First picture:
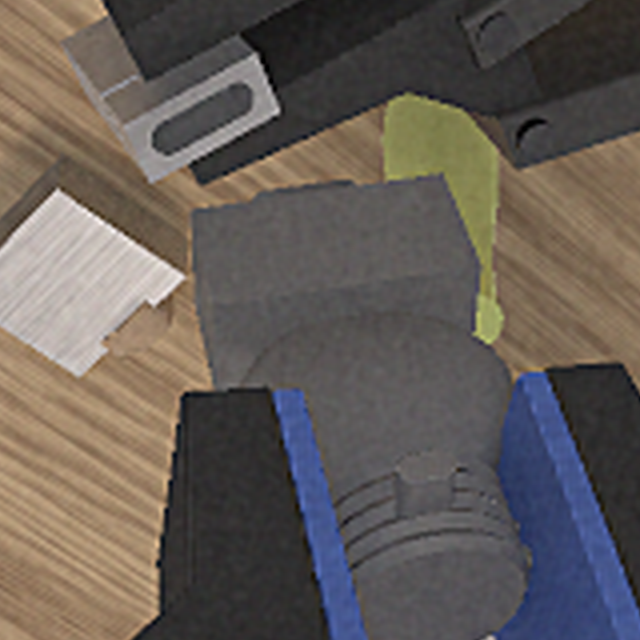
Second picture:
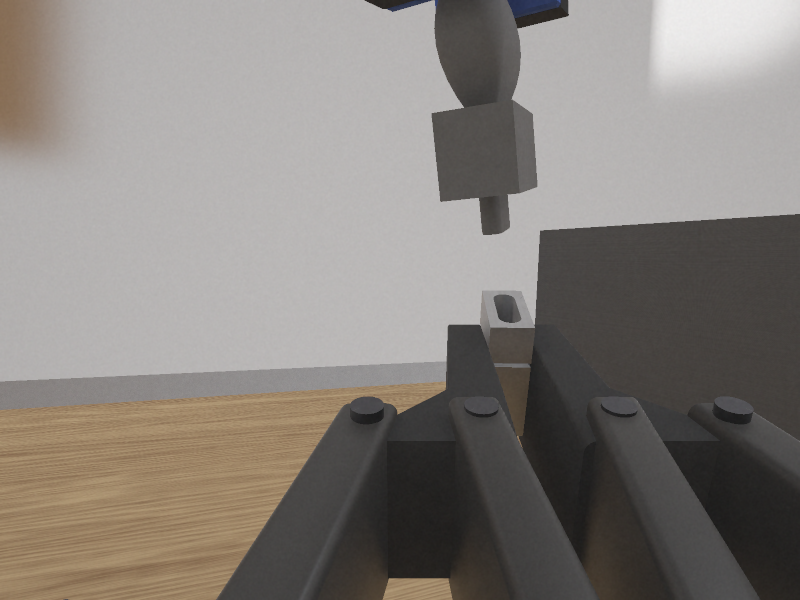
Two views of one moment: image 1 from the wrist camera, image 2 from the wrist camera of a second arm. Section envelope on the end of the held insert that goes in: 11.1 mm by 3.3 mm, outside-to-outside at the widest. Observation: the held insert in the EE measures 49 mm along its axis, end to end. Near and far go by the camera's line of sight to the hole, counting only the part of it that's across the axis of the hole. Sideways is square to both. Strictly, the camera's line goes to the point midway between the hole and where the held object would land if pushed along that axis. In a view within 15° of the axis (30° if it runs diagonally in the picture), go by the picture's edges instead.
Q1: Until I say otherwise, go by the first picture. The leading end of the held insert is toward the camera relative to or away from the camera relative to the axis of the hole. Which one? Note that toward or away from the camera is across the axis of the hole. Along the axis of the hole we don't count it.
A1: away
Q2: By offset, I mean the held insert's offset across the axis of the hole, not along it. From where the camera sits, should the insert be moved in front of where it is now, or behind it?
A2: in front
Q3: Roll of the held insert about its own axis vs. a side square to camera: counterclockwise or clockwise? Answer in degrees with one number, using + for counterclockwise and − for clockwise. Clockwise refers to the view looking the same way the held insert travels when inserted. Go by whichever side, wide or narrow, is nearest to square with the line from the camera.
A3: -14
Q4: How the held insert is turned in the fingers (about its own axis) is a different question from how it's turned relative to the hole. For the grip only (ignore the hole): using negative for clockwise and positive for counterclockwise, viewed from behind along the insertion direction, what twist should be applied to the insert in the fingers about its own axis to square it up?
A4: -7°
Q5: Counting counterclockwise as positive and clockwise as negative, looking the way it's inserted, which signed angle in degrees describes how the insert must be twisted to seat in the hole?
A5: 17°
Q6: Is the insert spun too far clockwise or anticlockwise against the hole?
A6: clockwise
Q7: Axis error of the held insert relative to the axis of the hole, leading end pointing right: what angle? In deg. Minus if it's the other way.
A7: 15
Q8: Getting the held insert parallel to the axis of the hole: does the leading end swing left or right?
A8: left
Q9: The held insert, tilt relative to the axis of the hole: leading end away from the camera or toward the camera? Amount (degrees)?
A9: toward, 4°
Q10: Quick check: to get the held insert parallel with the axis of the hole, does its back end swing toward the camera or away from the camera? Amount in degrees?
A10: toward, 4°
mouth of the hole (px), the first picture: (203, 118)
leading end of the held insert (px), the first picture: (303, 197)
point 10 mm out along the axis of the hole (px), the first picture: (238, 160)
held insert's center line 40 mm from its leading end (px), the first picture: (403, 518)
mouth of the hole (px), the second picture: (506, 307)
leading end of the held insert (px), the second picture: (496, 231)
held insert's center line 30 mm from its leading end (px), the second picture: (480, 39)
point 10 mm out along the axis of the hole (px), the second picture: (511, 257)
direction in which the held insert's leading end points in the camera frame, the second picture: [0.12, 0.97, 0.20]
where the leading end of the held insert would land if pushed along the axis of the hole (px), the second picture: (490, 316)
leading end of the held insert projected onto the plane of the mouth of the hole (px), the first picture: (243, 128)
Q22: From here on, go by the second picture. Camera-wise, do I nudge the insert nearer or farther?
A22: farther
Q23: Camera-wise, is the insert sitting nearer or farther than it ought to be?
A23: nearer
